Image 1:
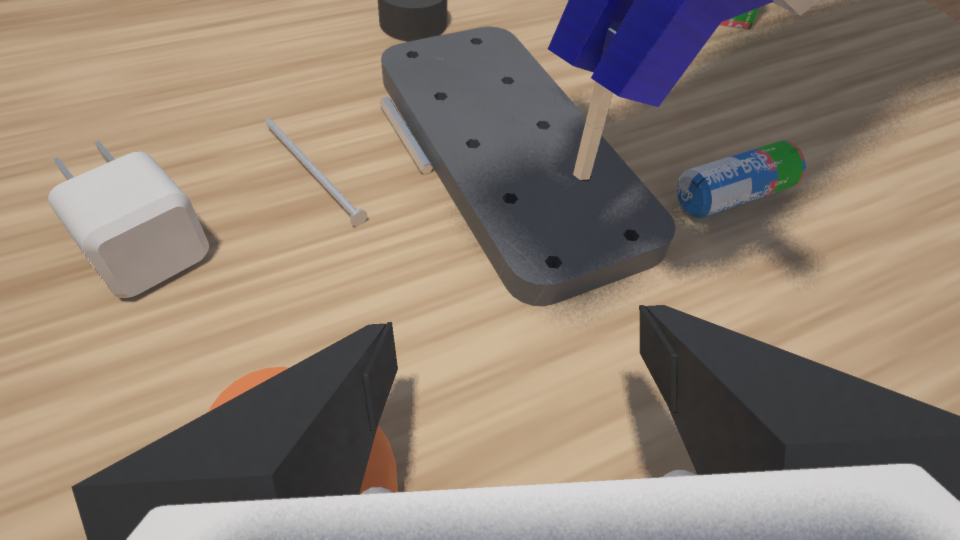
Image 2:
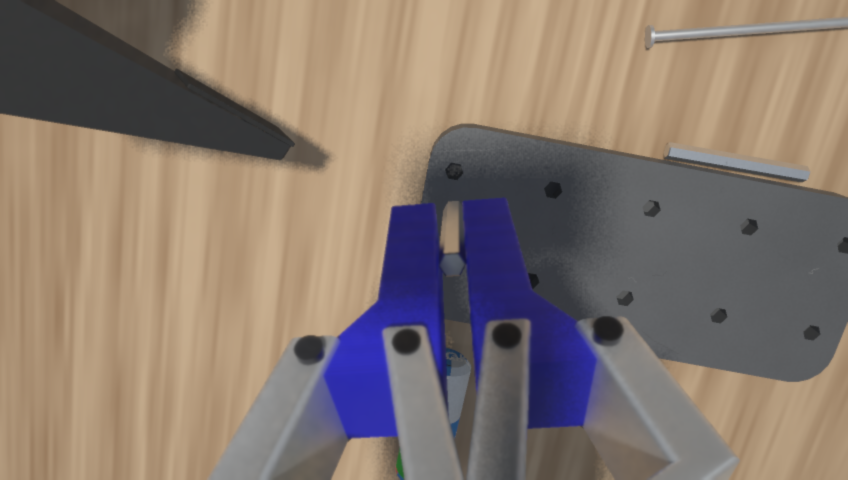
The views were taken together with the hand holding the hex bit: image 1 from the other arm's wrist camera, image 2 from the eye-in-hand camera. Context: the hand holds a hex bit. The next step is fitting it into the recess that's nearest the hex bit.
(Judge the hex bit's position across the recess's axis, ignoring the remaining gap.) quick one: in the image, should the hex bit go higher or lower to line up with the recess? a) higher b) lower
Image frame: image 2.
a
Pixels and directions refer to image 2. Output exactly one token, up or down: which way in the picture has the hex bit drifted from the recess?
down
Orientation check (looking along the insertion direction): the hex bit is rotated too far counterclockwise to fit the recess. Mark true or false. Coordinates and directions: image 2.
True
